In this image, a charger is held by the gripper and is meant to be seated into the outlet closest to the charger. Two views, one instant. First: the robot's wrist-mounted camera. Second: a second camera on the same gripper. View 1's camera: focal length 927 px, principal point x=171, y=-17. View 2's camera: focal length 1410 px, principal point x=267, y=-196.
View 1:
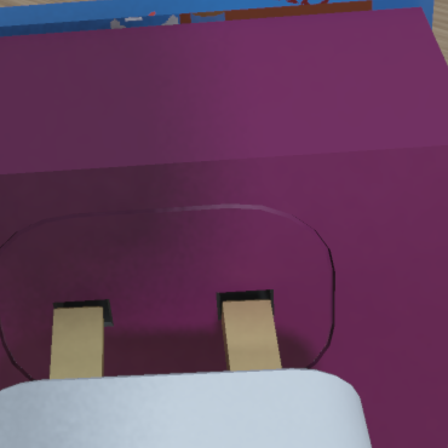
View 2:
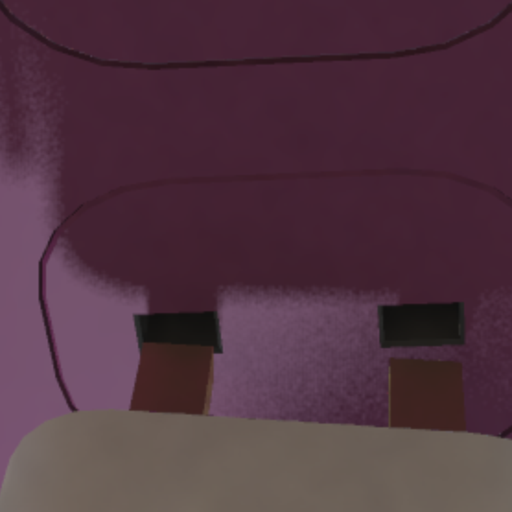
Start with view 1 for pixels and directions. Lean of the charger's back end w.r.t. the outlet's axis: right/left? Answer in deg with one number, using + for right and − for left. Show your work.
Tip at x=162, y=311
10 mm back along its center line: x=166, y=380
If it were straight, that would be at x=162, y=376
The difference has a component of 4.0 px right
At about 8.11 px/mm, that's 4.0 / 8.11 = 0.5 mm
Its back end leans asin(0.5 / 10) = 3° that way, so its tip points left
Final answer: 3
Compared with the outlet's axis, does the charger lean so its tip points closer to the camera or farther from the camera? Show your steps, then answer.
If it were straight, the charger would be seen about 50° from end-on
It's seen about 54° from end-on
Its back end leans 54 - 50 = 4° farther from the camera, so its tip points closer to the camera
Final answer: Closer
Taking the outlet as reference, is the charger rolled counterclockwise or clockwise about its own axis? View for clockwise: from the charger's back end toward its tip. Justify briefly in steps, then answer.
Across its tip, its midline runs from x=55, y=315 to x=268, y=306
Matched to the outlet, that would run from x=56, y=321 to x=269, y=300
So it's rolled about 5° clockwise
Final answer: Clockwise
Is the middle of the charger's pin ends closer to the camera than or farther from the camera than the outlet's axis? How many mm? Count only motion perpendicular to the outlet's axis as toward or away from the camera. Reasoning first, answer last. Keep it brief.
View 1: tip at x=162, y=311, outlet at x=164, y=309
View 2: tip at x=301, y=364, outlet at x=299, y=329
Let g be the gap along the axis, d the offset away from view 1's camera, and s the offset to the right in view 1
s ≈ -0.2 mm
In view 1 it looks 0.2 mm out along the axis: 0.76 g + 0.65 d = 0.2
In view 2 it looks 2.9 mm out along the axis: 0.74 g - 0.67 d - 0.01 s = 2.9
Solving: g = 2.0 mm, d = -2.1 mm
Final answer: Closer, 2.1 mm
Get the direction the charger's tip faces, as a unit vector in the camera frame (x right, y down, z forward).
[-0.05, -0.56, 0.83]
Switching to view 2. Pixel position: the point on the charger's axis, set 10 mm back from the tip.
x=294, y=456
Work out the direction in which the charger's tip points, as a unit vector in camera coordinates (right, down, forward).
[0.08, -0.40, 0.91]
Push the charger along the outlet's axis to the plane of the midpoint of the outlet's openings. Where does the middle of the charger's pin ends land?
x=301, y=346
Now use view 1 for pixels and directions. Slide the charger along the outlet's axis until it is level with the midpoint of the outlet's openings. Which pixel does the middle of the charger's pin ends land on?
x=162, y=298
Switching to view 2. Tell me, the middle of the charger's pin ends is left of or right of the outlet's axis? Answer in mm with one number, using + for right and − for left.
0.2
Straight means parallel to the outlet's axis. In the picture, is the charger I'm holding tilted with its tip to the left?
No
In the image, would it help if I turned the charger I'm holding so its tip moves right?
No
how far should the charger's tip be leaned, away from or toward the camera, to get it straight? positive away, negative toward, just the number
-4°
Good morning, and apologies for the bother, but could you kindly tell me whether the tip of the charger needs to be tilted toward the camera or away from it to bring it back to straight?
Toward
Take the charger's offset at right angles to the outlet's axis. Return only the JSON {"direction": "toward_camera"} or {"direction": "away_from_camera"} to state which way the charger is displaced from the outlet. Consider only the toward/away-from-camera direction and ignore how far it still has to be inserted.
{"direction": "away_from_camera"}
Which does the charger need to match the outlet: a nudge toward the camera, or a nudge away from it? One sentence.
It needs a nudge toward the camera.
